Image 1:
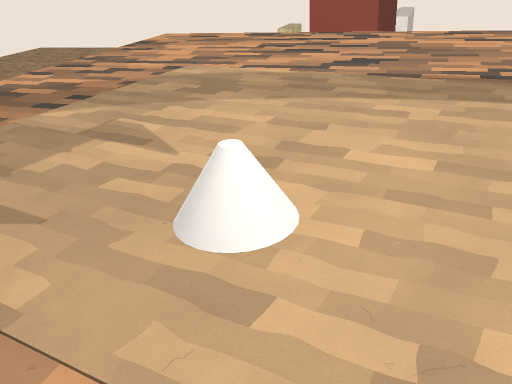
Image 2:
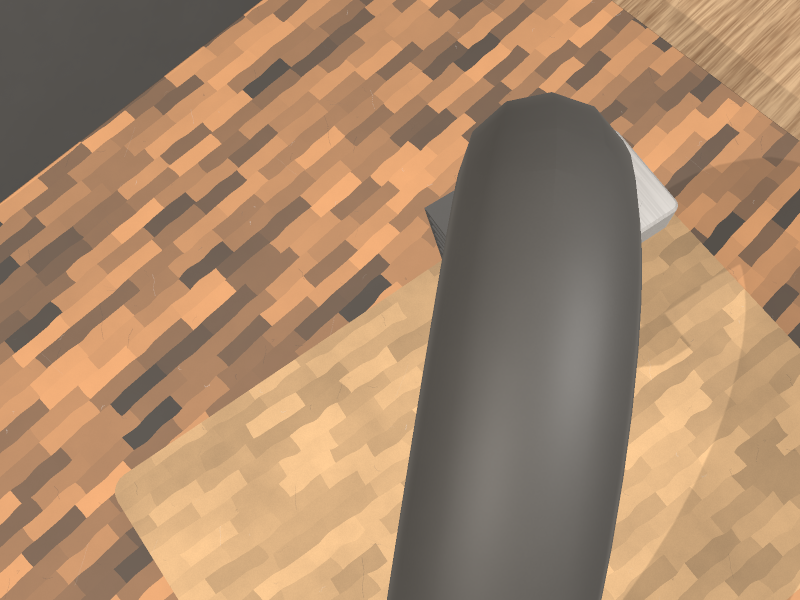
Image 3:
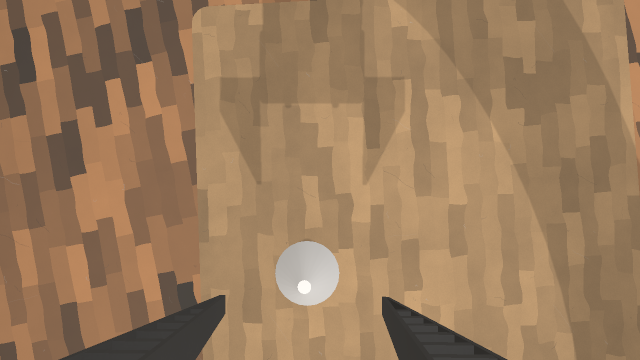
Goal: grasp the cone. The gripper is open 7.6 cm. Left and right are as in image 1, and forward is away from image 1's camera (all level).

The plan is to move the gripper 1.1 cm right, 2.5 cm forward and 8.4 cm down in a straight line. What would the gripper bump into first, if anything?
The cone
